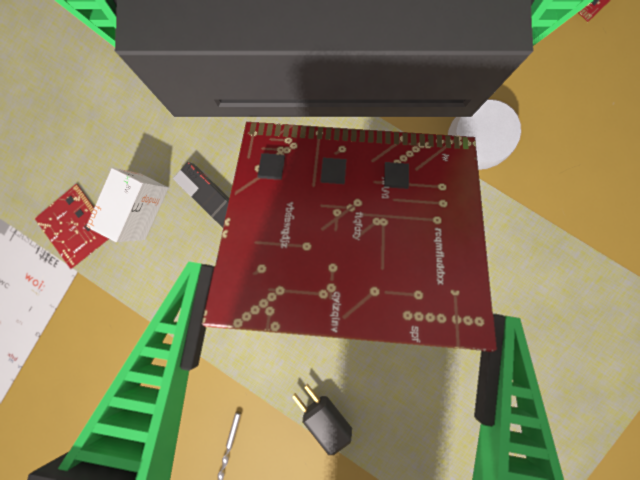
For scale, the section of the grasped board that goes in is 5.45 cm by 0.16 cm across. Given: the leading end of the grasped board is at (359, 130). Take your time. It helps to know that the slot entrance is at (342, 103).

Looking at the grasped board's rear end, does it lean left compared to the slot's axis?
yes
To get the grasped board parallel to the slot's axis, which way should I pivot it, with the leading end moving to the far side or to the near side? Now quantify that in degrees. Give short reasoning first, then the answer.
If it were straight, the grasped board would be seen about 70° from end-on
It's seen about 49° from end-on
Its rear end leans 70 - 49 = 21° to the near side, so its leading end points to the far side
Answer: near side, 21°
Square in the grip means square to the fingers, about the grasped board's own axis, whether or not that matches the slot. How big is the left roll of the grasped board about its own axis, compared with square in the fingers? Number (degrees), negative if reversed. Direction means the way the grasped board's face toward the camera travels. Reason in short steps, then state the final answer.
Across its leading end, its midline runs from (249, 123) to (471, 138)
Square in the fingers, that would run from (249, 121) to (470, 140)
So it's rolled about 1° left
Answer: 1
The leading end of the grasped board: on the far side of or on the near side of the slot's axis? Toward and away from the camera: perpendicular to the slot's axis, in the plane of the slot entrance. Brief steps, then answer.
Leading end at (359, 130), slot at (342, 103)
Gap along the axis ≈ 4.2 mm
Pushed straight in, it lands at (359, 113)
Its miss has a component of 11.1 px to the far side
Scale that way ≈ 1.75 px/mm
Offset = 11.1 / 1.75 = 6.3 mm
Answer: far side
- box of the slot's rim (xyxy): [217, 100, 467, 105]
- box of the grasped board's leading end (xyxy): [249, 121, 472, 140]
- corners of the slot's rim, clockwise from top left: (217, 100), (467, 100), (463, 105), (220, 105)
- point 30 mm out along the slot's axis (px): (342, 235)
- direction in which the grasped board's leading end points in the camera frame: [0.09, -0.90, 0.44]
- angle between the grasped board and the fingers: 18°
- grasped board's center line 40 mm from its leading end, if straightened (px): (360, 299)
